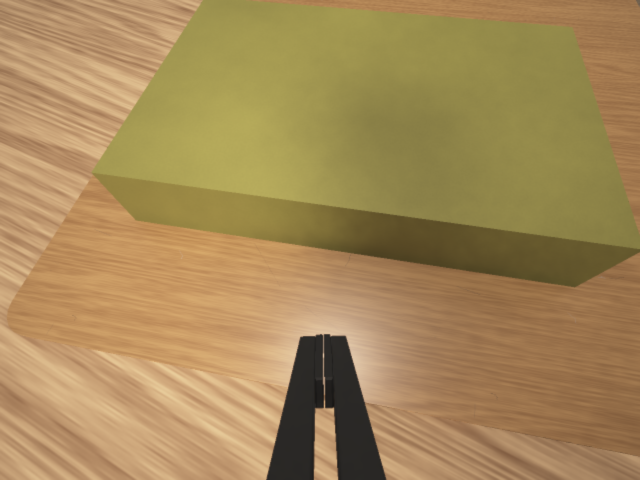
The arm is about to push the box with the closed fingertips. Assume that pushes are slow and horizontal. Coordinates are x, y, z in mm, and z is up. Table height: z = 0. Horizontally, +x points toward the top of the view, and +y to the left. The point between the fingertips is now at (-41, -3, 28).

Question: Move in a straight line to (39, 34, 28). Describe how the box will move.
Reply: It slides, and turns clockwise by about 10° (seen from above).

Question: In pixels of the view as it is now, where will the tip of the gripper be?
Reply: (241, 167)

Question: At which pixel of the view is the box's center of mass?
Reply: (362, 120)

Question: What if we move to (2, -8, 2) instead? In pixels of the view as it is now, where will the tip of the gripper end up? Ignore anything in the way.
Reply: (334, 263)

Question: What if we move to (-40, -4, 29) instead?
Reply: (327, 343)

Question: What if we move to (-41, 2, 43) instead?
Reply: (305, 336)

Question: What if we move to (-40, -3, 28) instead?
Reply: (323, 344)
